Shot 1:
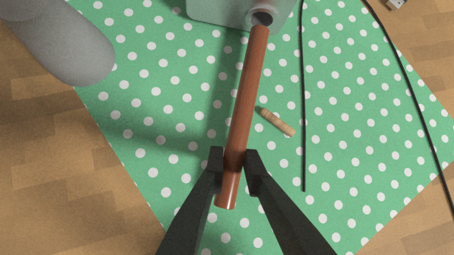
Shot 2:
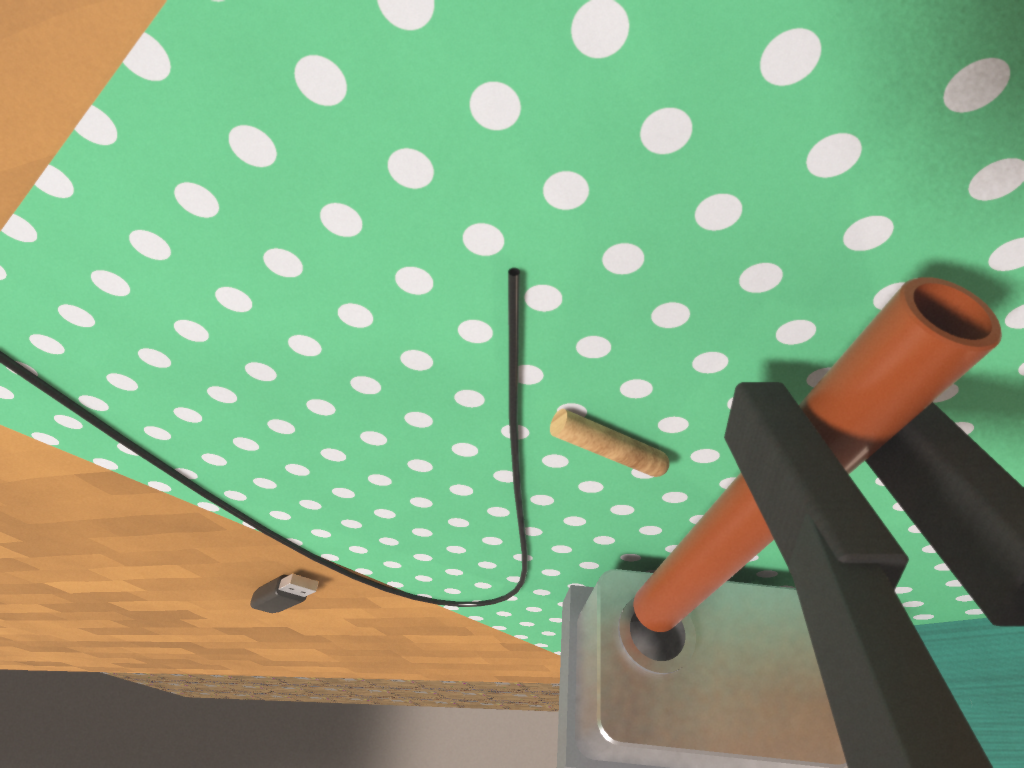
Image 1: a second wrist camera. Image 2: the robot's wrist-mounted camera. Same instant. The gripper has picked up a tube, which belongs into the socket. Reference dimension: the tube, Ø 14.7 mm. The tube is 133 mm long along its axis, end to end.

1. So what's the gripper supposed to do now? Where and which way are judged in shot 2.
Swing the tube's back end 4 degrees left, pivoting on its tip. Shift the tube 5.8 mm down in the image. Then guide it straight in.
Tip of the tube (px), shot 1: (260, 30)
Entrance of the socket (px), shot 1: (261, 19)
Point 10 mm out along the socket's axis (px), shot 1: (259, 31)
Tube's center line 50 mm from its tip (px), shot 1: (247, 91)
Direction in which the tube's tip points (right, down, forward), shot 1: [0.21, -0.96, 0.16]
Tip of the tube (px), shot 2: (656, 607)
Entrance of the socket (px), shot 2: (657, 631)
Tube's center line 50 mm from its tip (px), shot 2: (720, 543)
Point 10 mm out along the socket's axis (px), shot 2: (666, 622)
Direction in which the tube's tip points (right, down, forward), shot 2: [-0.14, 0.60, 0.78]
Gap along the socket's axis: 5.0 mm
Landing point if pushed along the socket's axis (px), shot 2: (652, 612)
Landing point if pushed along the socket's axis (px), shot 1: (260, 25)
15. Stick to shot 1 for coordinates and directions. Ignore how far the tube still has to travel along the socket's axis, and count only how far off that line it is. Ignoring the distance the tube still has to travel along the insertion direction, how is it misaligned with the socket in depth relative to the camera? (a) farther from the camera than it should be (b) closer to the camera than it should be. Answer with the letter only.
a
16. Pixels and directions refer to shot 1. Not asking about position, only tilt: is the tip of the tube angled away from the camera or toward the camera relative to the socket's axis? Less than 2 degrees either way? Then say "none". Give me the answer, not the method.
none
